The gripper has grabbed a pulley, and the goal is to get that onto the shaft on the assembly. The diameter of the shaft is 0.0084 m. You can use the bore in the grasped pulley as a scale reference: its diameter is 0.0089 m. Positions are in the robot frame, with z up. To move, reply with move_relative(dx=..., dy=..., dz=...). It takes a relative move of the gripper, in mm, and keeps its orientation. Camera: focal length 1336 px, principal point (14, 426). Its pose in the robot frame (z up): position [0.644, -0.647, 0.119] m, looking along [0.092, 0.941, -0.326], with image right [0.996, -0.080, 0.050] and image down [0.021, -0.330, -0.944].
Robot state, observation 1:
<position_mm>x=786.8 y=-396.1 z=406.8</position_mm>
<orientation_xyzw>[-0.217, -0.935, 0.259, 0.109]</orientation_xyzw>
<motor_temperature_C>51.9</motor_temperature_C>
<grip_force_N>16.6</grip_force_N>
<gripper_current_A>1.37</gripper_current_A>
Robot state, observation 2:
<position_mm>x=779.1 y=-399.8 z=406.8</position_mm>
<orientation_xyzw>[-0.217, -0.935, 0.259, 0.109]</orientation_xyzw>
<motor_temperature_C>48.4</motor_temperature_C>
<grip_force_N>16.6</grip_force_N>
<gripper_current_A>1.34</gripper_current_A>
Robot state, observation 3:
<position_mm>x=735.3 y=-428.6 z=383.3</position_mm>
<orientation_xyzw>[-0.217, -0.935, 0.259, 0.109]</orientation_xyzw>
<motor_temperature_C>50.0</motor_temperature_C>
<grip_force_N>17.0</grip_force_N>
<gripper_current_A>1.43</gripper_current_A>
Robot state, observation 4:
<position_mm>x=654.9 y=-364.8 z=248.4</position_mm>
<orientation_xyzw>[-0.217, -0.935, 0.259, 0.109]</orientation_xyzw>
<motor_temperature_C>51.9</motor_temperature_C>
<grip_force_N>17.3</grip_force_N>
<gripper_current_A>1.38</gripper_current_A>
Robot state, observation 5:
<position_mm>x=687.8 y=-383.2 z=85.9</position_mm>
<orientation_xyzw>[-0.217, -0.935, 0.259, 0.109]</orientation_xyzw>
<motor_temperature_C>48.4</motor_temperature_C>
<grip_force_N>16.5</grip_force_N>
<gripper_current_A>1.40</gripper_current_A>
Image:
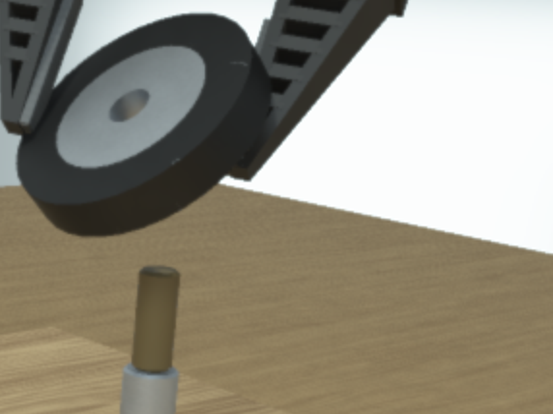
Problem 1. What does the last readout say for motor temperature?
48.4 C
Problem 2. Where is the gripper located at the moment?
x=687.8 y=-383.2 z=85.9
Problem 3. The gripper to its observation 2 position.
move_relative(dx=91.3, dy=-16.6, dz=320.9)
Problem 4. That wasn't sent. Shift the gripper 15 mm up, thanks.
move_relative(dx=0.0, dy=0.0, dz=15.0)
